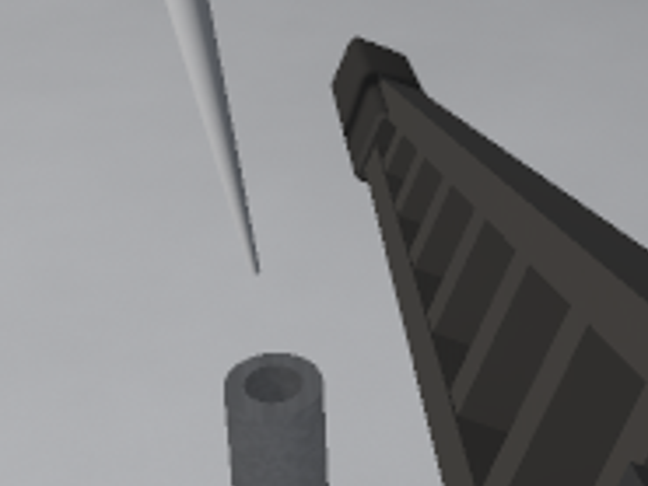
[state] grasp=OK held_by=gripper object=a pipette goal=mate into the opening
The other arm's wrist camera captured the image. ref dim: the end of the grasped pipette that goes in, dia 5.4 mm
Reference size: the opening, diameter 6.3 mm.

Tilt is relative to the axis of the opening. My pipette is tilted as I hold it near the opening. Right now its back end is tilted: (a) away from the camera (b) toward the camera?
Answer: a

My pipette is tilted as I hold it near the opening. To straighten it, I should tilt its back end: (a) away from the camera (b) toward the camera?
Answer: b

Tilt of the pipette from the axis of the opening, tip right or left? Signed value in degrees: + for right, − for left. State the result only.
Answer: 9

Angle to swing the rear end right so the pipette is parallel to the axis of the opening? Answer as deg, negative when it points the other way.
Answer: 9

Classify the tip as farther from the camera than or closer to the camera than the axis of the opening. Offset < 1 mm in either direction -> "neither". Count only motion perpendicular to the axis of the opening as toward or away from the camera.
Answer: neither
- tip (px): (255, 272)
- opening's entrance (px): (273, 383)
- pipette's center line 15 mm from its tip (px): (222, 141)
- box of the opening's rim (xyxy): [244, 365, 302, 403]
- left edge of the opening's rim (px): (243, 386)
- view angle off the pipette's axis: 61 degrees
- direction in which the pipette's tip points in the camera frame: [0.21, 0.92, 0.33]
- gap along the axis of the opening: 14 mm
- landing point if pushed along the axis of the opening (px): (263, 383)
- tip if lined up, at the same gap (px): (265, 272)
